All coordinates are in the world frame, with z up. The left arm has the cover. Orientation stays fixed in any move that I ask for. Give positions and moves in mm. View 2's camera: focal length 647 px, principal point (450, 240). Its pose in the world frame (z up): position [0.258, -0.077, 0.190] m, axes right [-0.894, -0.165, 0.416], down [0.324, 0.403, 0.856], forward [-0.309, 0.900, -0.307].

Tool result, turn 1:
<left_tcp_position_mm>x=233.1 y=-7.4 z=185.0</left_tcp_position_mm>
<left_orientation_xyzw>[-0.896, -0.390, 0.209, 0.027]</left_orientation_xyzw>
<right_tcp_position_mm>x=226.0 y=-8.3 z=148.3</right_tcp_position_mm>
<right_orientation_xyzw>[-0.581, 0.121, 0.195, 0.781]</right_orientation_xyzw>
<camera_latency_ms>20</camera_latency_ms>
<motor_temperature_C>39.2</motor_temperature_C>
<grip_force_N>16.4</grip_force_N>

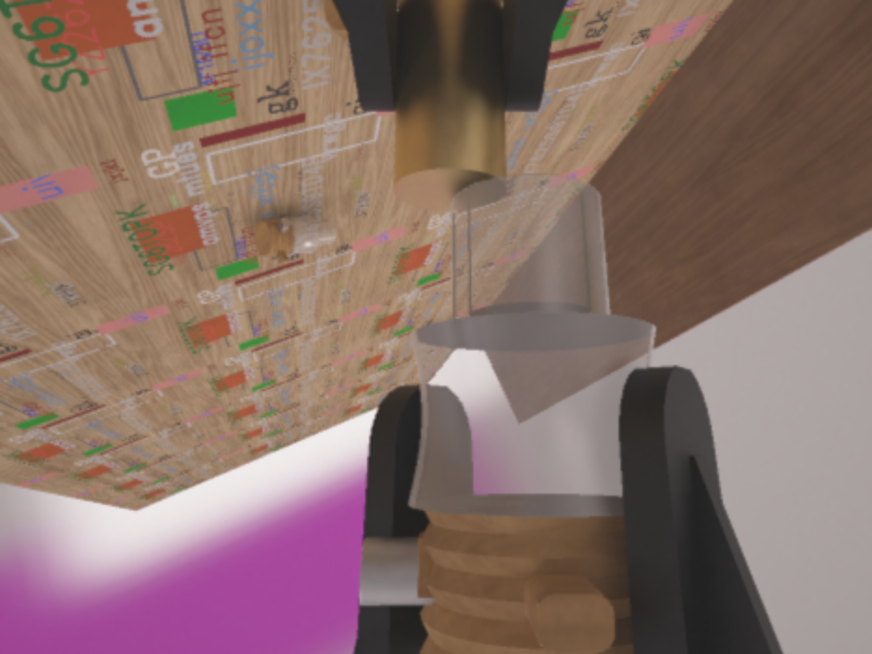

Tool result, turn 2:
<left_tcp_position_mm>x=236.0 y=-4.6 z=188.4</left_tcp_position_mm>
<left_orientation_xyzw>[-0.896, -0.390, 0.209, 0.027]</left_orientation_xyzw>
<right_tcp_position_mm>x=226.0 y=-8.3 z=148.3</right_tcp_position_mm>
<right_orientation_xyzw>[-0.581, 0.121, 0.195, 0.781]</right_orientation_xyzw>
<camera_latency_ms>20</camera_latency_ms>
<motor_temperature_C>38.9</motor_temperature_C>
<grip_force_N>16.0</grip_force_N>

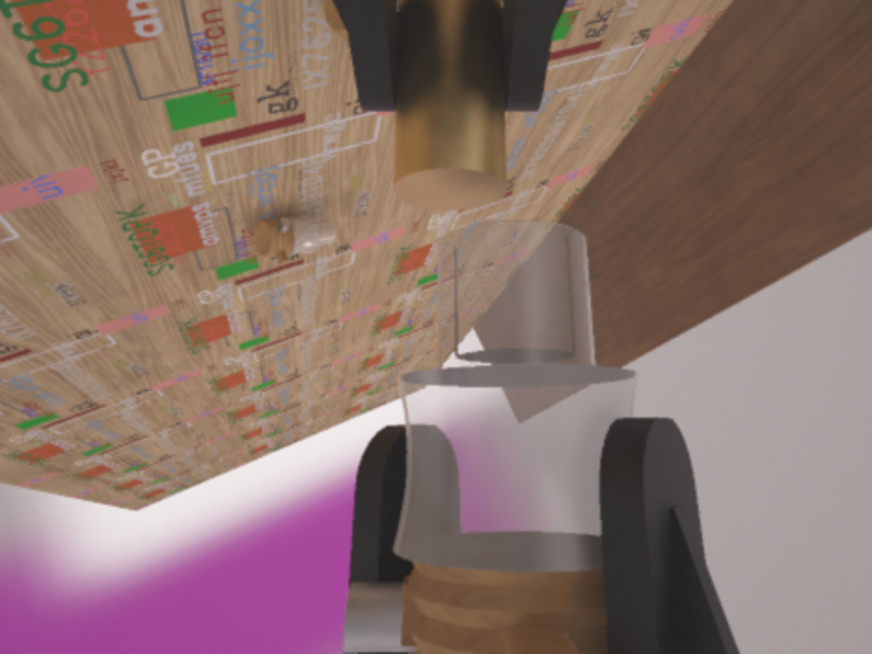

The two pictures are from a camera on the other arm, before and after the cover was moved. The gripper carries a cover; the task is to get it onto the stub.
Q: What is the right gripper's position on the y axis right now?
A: -8.3 mm
